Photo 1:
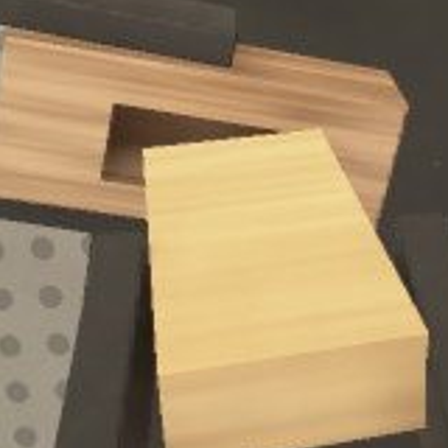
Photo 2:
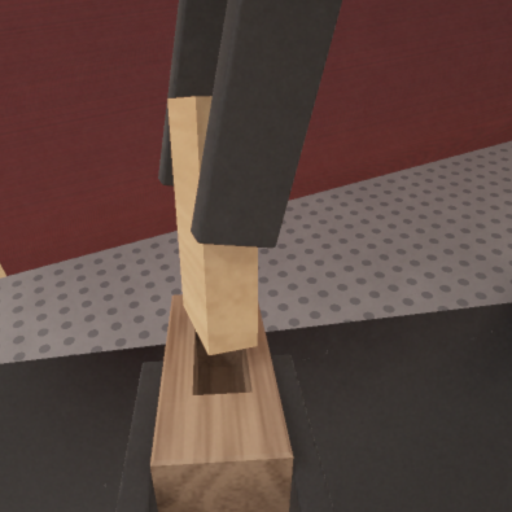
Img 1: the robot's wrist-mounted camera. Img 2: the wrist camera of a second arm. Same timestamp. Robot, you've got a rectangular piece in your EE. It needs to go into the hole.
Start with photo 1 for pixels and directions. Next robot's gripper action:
Tilt the rectangular piece's rear end 5 degrees to the left, pivoting on its tip. Twist it 15 degrees clockwise, as seen from its rear end. Shift the rectangular piece 6.6 mm to the left and 1.0 mm nearer to the camera. Then push it straight in.
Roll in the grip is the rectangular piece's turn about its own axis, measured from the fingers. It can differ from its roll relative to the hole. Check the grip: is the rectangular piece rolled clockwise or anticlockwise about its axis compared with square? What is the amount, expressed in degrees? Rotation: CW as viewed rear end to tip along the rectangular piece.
0 degrees
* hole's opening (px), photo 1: [197, 156]
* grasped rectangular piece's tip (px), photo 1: [235, 173]
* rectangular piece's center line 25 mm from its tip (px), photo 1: [255, 246]
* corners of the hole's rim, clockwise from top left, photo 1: [113, 102], [294, 132], [277, 207], [99, 180]
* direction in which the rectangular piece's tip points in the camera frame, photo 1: [-0.20, -0.32, 0.93]
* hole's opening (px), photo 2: [220, 353]
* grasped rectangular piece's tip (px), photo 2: [217, 323]
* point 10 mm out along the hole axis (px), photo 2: [219, 324]
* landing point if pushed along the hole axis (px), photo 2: [217, 340]
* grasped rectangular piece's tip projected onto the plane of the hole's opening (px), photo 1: [234, 159]
